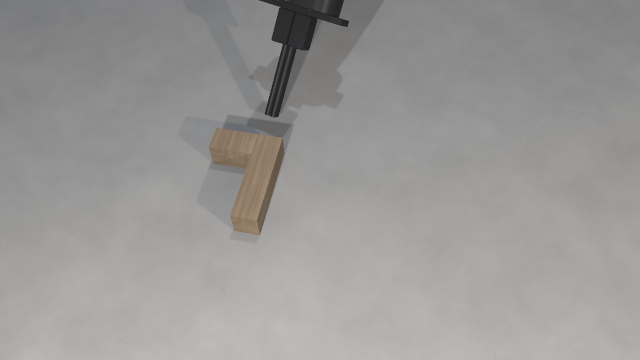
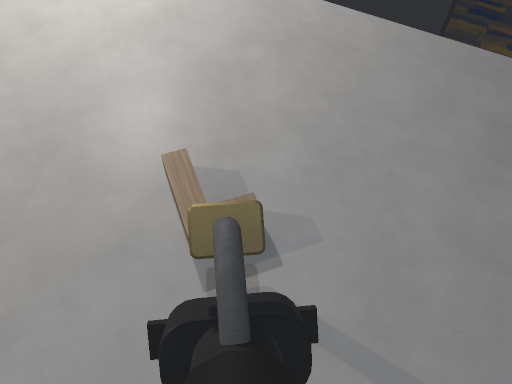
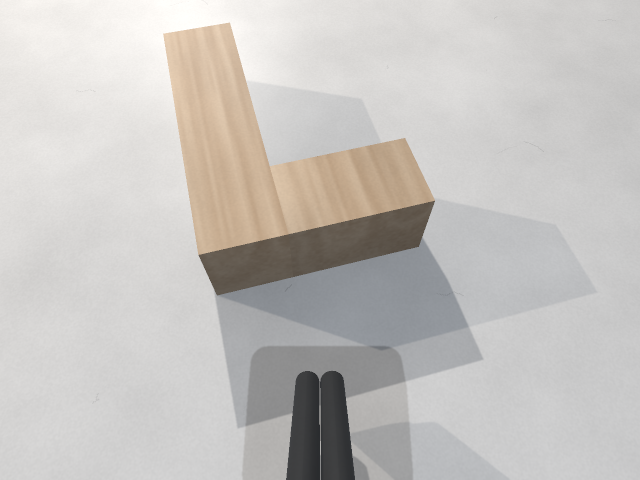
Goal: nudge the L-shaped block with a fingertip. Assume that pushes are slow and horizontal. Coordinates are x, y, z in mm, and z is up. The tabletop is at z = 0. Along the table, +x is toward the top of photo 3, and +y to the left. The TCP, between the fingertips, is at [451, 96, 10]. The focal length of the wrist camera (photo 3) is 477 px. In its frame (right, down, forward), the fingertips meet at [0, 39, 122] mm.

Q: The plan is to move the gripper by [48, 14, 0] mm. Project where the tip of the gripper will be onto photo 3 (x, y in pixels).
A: [275, 232]

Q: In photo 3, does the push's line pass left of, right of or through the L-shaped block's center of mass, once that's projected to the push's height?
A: Through it

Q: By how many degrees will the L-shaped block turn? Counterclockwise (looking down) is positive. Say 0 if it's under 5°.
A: 0
